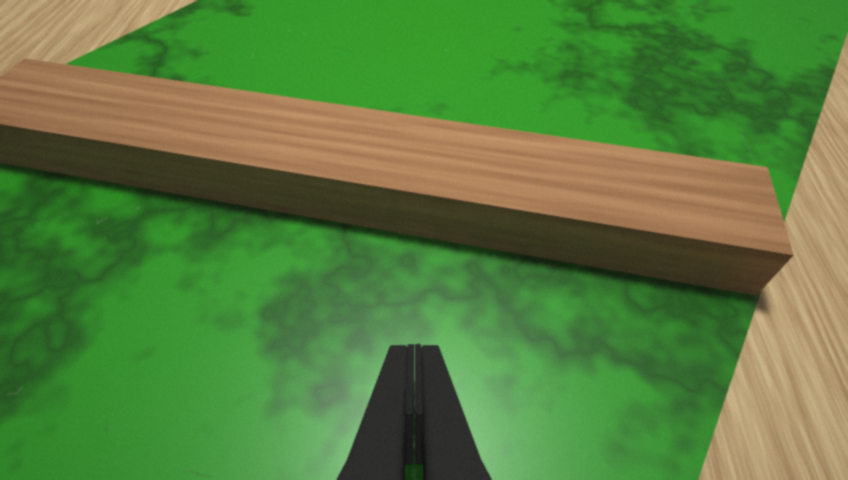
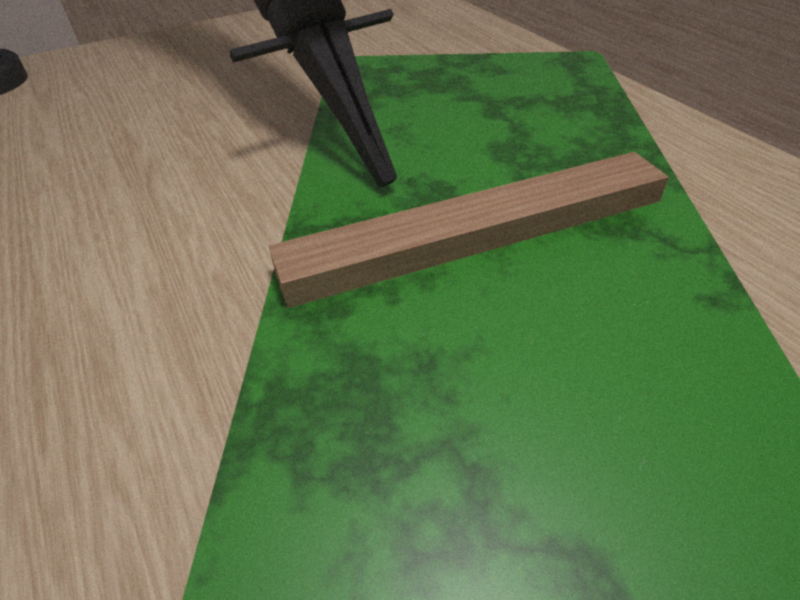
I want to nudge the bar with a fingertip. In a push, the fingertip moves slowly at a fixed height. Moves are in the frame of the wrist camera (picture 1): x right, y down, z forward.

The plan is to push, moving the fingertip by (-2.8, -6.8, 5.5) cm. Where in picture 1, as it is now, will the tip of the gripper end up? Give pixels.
(340, 144)

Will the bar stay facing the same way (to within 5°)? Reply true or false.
true
